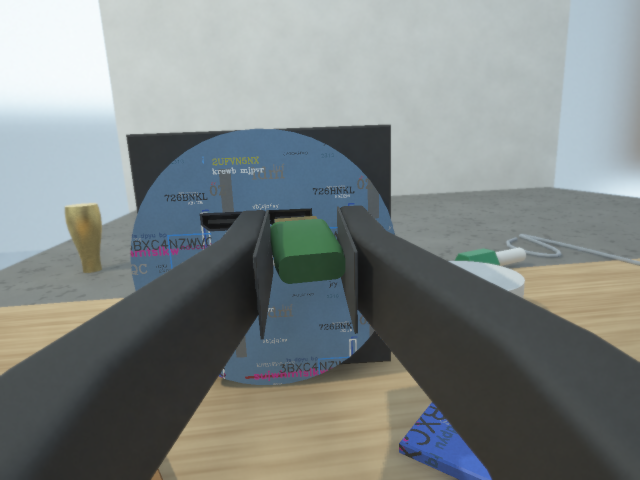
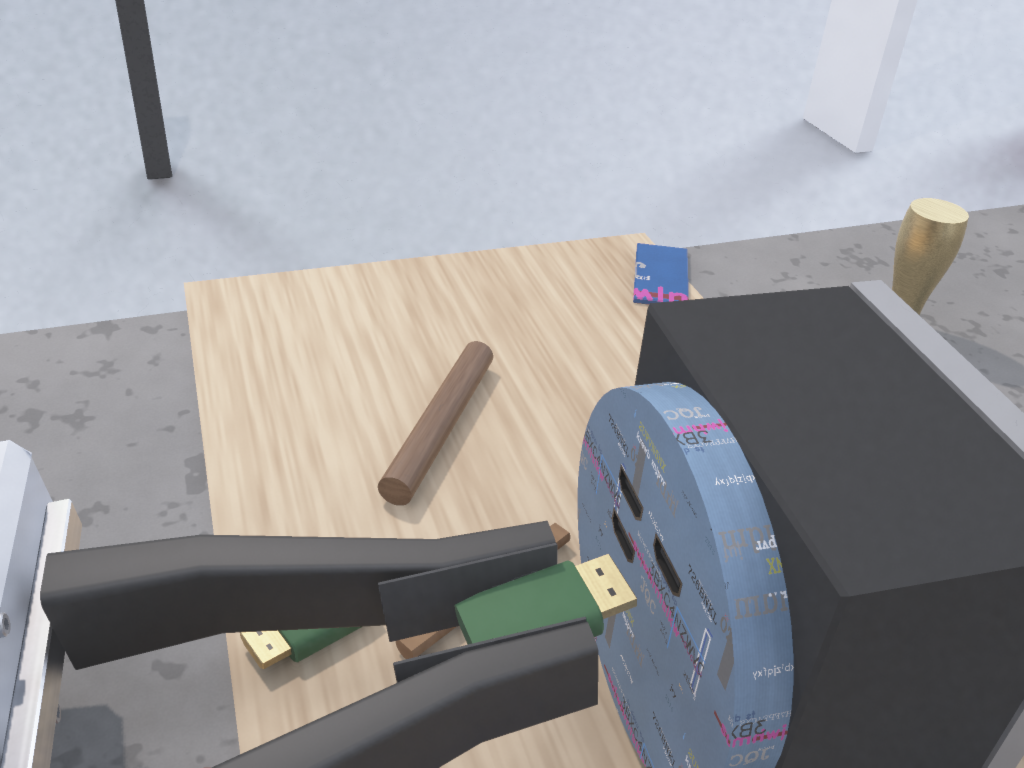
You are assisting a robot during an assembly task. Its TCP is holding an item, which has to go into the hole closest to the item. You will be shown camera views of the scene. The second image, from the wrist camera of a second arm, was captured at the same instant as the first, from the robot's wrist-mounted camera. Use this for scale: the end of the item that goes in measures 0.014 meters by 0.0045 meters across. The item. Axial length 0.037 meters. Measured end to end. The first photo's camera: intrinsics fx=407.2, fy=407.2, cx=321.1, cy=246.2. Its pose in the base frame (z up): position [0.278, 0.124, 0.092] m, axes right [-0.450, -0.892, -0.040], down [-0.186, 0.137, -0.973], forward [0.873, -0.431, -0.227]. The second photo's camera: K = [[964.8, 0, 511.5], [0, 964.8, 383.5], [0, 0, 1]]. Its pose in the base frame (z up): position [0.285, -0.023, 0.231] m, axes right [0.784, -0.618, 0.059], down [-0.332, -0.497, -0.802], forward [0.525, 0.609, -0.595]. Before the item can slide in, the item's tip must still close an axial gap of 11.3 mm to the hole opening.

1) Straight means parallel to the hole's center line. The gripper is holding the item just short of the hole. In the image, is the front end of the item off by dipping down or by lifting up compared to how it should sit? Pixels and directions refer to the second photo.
up
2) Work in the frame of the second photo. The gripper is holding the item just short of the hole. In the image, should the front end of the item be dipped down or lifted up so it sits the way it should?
down
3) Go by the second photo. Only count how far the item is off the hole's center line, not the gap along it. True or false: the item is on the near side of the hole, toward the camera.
True
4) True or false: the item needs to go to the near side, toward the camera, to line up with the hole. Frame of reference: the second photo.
False
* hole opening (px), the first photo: (290, 218)
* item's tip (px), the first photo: (295, 223)
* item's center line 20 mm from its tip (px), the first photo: (303, 244)
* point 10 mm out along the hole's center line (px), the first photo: (289, 223)
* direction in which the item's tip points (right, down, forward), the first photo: [-0.18, -0.36, 0.92]
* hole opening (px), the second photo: (666, 567)
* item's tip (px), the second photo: (623, 581)
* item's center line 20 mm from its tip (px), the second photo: (541, 612)
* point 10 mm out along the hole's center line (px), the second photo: (625, 573)
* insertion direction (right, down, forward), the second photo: [0.97, -0.10, 0.23]
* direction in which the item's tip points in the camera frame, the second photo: [0.93, -0.29, 0.23]
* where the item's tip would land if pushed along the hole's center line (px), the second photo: (670, 574)
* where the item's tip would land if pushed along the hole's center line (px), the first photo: (295, 218)
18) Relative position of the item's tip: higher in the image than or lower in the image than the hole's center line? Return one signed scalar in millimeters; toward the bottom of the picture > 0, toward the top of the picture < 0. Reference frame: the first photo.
0.0
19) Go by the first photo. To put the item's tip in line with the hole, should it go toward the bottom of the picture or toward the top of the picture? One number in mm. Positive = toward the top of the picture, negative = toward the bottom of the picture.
0.0
